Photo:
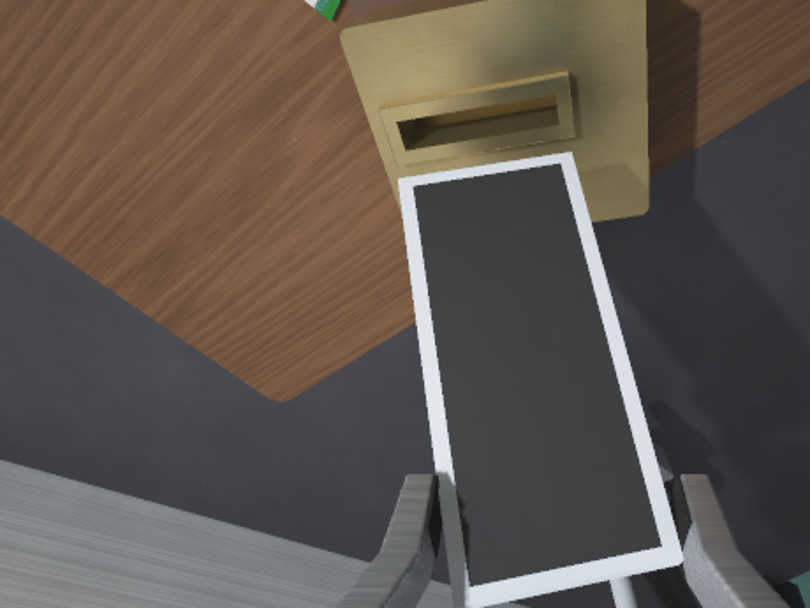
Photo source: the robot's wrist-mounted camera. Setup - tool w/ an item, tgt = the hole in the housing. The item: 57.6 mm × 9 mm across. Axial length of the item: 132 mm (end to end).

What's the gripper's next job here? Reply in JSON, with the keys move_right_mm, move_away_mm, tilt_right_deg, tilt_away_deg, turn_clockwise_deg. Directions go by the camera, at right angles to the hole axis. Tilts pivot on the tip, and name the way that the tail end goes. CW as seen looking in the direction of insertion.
{"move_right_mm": -6.2, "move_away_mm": -4.9, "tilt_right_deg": -18, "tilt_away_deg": -24, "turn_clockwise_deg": -6}

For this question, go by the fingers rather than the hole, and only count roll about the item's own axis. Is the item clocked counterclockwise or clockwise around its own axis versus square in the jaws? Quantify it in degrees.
0°
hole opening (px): (478, 123)
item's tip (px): (486, 172)
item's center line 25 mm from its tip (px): (498, 233)
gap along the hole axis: 30 mm
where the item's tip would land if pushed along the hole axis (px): (491, 141)
